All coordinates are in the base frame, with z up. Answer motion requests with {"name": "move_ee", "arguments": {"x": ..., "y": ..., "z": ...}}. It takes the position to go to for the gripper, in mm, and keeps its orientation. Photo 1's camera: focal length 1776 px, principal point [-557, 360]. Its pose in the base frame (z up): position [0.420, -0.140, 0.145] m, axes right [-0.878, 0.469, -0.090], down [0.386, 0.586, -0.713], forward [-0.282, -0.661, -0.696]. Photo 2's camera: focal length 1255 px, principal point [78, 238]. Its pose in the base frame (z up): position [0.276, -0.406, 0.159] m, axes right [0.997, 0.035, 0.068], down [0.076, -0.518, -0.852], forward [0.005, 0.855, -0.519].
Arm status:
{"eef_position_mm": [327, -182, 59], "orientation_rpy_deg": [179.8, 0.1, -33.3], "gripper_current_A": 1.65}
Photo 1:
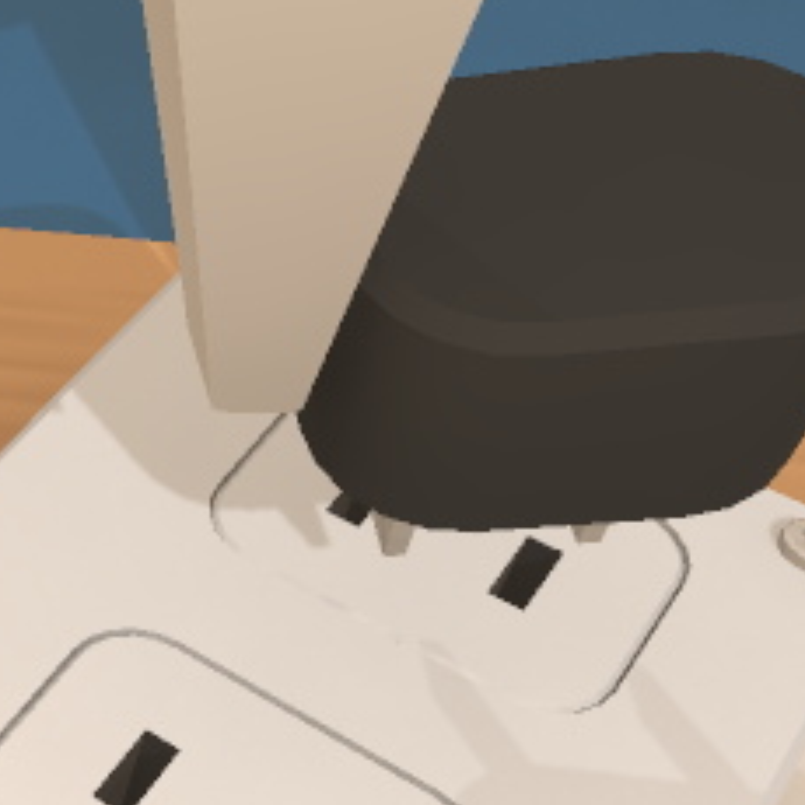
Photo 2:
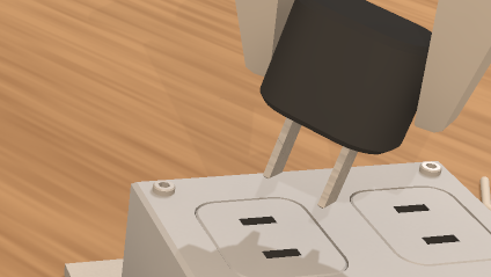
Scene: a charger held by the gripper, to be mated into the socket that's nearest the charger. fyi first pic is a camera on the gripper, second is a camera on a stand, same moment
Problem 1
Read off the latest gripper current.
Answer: 1.65 A
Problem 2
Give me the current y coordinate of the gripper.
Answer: -182
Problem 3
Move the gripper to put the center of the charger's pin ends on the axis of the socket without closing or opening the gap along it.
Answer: {"name": "move_ee", "arguments": {"x": 322, "y": -186, "z": 59}}
